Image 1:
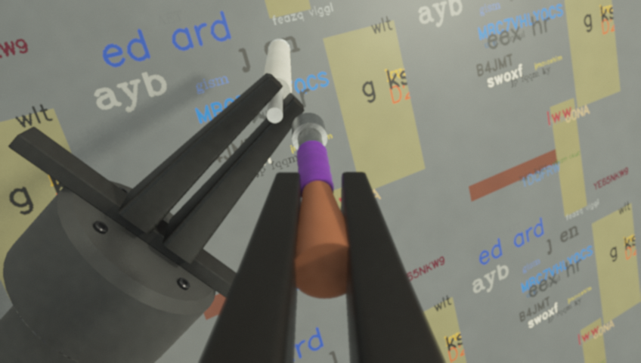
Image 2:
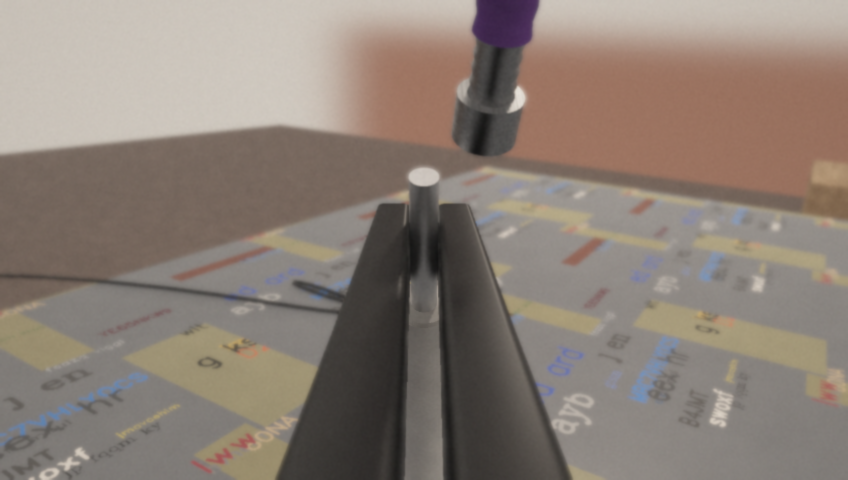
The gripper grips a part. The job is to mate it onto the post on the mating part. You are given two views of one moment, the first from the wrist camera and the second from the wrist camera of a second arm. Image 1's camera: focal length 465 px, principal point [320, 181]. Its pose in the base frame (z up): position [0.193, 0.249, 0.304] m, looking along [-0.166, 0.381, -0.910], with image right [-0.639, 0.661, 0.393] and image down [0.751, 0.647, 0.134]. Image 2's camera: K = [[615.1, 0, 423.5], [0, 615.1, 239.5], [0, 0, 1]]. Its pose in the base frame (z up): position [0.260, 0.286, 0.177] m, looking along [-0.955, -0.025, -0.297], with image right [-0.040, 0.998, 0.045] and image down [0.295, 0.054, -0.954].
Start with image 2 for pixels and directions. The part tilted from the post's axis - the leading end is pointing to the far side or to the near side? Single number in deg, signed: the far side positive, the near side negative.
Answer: 3
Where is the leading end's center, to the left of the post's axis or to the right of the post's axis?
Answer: Right
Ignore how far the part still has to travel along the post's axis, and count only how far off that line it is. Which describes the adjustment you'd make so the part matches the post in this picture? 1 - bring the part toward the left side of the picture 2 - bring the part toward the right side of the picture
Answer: 1
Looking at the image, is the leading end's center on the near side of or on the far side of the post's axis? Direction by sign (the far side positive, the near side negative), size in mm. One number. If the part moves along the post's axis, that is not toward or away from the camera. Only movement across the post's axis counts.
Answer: 5.9
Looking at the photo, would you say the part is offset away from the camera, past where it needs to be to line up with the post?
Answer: Yes
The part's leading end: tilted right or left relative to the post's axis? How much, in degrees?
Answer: Left, 5°
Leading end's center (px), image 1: [308, 127]
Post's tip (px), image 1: [274, 115]
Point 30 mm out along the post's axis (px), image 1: [272, 148]
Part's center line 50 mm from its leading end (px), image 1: [320, 217]
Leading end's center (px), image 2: [483, 137]
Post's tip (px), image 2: [424, 176]
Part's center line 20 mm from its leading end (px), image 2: [503, 23]
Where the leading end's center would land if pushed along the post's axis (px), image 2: [481, 157]
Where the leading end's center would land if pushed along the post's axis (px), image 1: [307, 123]
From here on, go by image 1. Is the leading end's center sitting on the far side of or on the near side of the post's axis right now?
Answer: Far side
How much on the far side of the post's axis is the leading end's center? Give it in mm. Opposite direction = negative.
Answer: 3.3
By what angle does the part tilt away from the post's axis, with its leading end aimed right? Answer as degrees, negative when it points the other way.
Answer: -1
